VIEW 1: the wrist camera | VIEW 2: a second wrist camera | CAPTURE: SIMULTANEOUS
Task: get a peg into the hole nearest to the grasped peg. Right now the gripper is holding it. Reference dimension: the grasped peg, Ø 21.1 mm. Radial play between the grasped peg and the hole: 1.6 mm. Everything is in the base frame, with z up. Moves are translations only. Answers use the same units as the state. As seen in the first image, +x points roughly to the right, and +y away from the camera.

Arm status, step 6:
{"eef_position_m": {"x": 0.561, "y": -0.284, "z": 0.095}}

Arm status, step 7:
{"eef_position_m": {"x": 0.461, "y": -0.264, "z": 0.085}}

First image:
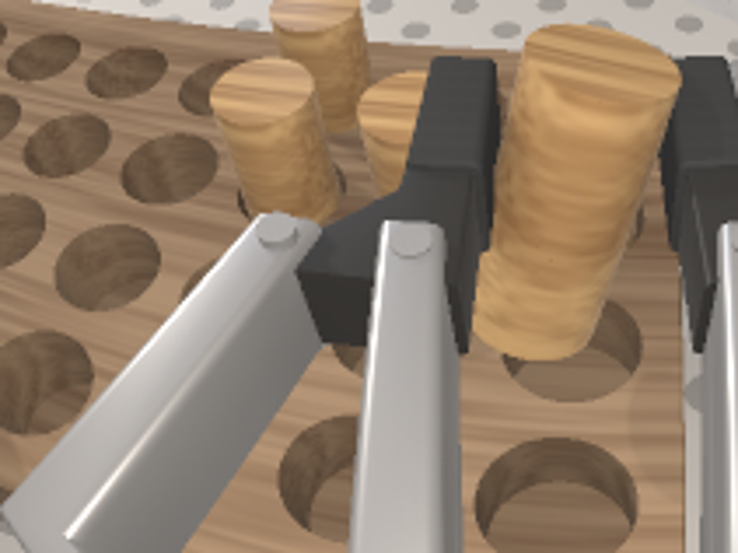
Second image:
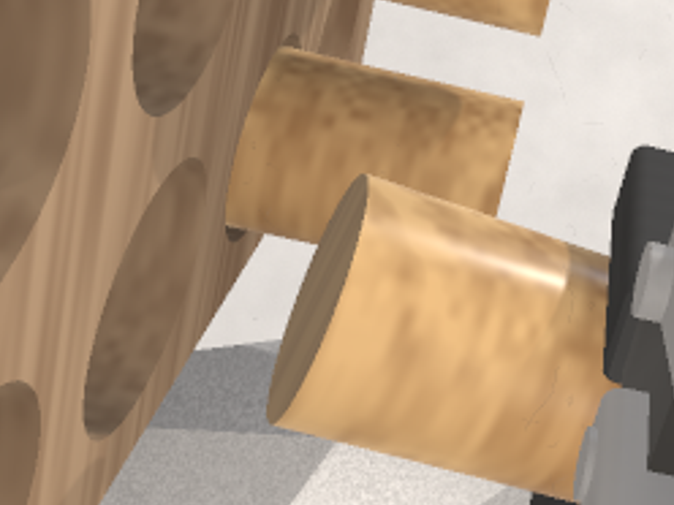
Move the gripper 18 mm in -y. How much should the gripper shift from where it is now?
{"x": 0.000, "y": -0.018, "z": 0.000}

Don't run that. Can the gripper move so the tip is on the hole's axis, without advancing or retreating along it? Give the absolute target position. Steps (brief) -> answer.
Now at {"x": 0.461, "y": -0.264, "z": 0.085}
Move by {"x": 0.007, "y": 0.003, "z": 0.000}
x: 0.461 + 0.007 = 0.468
y: -0.264 + 0.003 = -0.261
z: 0.085 + 0.000 = 0.085
=> {"x": 0.468, "y": -0.261, "z": 0.085}
